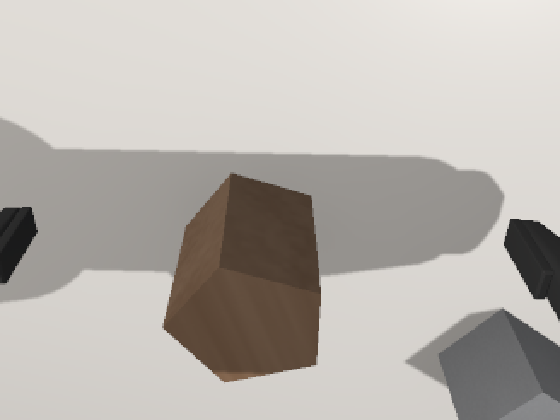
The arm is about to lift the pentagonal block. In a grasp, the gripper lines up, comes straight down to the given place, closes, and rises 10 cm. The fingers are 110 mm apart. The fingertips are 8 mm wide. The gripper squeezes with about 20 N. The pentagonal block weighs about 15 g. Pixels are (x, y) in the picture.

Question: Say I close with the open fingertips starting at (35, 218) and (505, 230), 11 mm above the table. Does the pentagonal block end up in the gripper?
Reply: Yes
